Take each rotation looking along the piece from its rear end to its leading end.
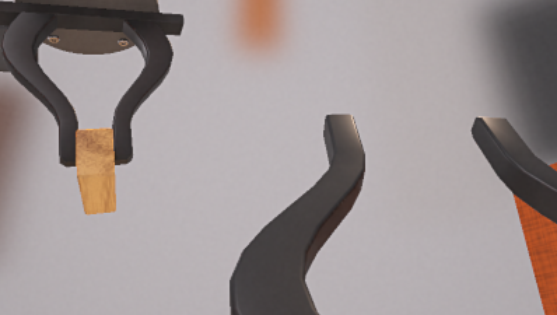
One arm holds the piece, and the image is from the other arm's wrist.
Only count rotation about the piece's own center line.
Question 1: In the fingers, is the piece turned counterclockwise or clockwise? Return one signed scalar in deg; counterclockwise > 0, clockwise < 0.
-5

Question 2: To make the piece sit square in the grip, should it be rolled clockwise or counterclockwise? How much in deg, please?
5° counterclockwise
